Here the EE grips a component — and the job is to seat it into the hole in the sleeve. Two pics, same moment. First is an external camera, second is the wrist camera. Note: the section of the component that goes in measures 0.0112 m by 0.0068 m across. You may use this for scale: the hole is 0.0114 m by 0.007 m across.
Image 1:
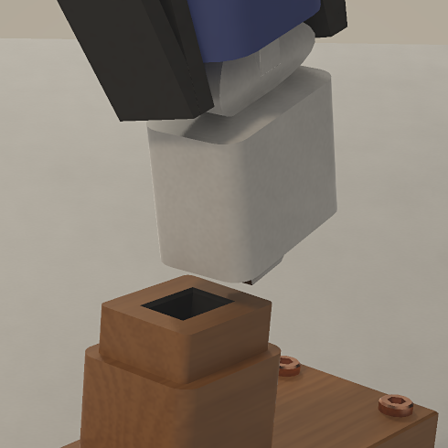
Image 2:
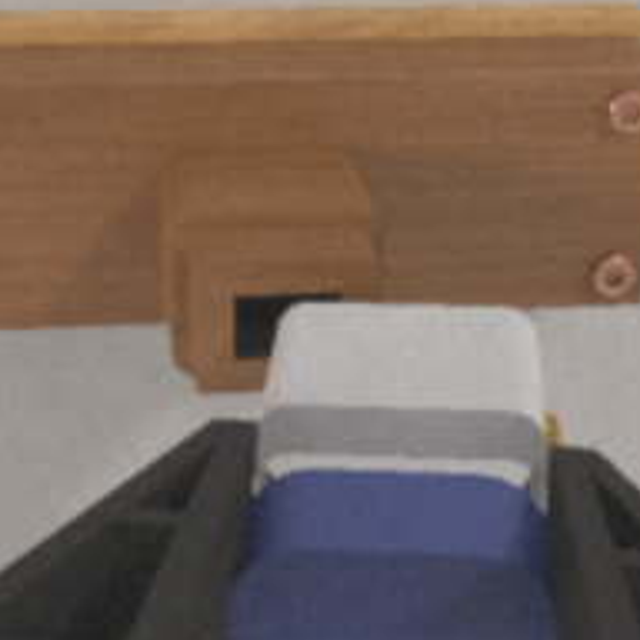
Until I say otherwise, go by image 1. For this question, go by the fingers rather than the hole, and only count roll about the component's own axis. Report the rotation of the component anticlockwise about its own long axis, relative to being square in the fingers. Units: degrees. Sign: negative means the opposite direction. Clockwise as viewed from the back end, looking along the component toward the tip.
+3
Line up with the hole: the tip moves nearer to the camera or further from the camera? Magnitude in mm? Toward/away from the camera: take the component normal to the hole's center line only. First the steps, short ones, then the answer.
Image 1: tip at x=253, y=269, hole at x=187, y=303
Image 2: tip at x=408, y=344, hole at x=287, y=325
Let g be the gap along the axis, d the offset away from image 1's camera, and s the offset to the right in image 1
s ≈ 9.4 mm
In image 1 it looks 5.9 mm out along the axis: 0.94 g + 0.34 d - 0.01 s = 5.9
In image 2 it looks 12.7 mm across the axis (right is positive): 0.94 d + 0.33 s = 12.7
Solving: g = 2.7 mm, d = 10.2 mm
=> 10.2 mm nearer
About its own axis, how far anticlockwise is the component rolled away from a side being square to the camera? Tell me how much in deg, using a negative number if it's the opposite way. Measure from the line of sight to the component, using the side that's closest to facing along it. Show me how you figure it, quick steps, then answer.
Across its tip, its midline runs from x=240, y=266 to x=266, y=273
Square to the camera, that would run from x=237, y=271 to x=269, y=268
So it's rolled about 36° clockwise
=> -36
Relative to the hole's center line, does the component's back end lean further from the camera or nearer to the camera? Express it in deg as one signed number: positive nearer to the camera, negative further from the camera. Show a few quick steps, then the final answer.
If it were straight, the component would be seen about 71° from end-on
It's seen about 61° from end-on
Its back end leans 71 - 61 = 10° nearer to the camera, so its tip points further from the camera
=> +10
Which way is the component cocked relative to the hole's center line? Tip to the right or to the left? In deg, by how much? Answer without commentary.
8° right
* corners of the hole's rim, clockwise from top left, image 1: x=145, y=305, x=193, y=288, x=229, y=301, x=182, y=318
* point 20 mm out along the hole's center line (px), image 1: x=198, y=173
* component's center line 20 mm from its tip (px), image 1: x=244, y=152
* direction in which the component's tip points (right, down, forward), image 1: [0.08, 0.87, 0.49]
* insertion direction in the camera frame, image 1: [-0.08, 0.94, 0.32]
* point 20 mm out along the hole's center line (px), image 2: x=315, y=417
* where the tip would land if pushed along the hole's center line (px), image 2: x=403, y=333
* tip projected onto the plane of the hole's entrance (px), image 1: x=251, y=286
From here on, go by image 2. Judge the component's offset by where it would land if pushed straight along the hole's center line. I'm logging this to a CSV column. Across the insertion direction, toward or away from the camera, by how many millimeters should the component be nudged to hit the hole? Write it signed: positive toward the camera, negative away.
6.4
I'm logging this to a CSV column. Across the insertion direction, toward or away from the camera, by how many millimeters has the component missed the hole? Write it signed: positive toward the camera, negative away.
-6.4
